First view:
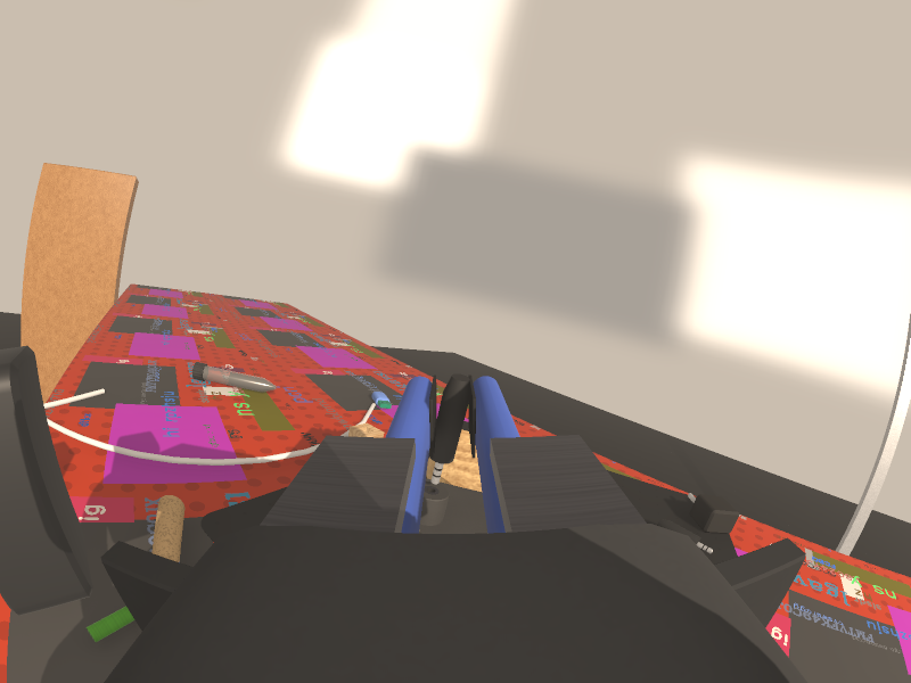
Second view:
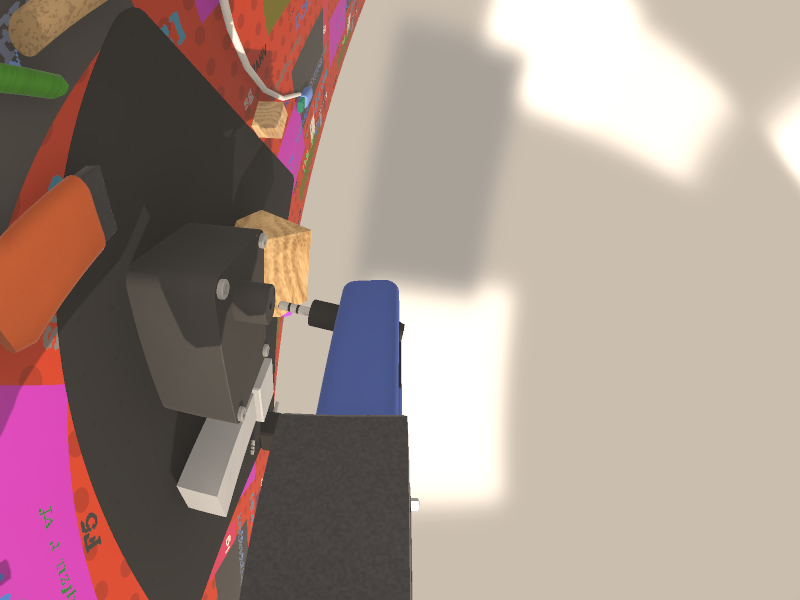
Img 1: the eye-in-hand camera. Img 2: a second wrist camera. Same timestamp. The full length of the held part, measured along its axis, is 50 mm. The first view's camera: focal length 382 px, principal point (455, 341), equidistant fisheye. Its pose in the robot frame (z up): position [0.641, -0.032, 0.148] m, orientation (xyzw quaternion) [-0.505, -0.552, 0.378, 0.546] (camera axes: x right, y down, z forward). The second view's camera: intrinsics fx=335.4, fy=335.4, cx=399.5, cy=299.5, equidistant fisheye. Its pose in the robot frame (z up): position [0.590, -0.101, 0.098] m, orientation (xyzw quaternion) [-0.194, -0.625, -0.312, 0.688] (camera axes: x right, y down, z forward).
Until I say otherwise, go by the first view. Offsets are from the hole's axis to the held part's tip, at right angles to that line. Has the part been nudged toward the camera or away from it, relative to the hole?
Away from it
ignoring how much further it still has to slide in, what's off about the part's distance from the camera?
it's too far
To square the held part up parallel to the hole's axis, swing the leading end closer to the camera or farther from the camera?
Closer
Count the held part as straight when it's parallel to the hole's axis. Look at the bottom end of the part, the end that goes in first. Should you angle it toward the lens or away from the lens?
toward
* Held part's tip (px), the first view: (434, 482)
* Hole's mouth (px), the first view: (431, 490)
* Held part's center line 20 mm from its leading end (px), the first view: (444, 444)
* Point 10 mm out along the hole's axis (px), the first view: (435, 470)
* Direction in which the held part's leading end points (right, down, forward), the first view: [-0.22, 0.94, 0.28]
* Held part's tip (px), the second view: (279, 304)
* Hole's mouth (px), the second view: (270, 304)
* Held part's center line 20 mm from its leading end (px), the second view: (327, 316)
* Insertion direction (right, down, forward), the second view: [-0.98, -0.12, -0.14]
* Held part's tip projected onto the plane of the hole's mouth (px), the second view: (272, 303)
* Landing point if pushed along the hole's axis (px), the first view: (433, 488)
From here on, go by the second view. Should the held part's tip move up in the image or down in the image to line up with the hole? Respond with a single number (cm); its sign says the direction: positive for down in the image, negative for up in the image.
0.05
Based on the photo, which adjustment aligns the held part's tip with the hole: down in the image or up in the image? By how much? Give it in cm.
0.05 cm down
